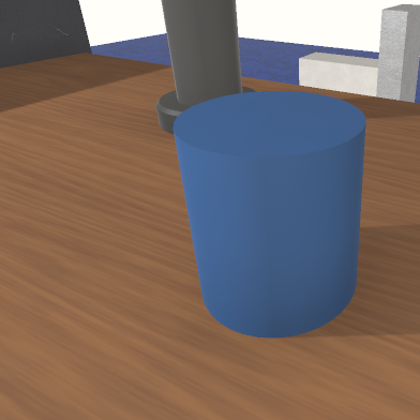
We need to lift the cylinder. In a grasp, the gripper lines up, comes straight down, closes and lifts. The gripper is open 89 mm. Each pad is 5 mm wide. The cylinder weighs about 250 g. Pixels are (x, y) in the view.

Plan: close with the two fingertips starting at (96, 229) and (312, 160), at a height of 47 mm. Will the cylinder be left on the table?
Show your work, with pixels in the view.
Way in: a finger hits the cylinder at (309, 97).
Answer: Yes
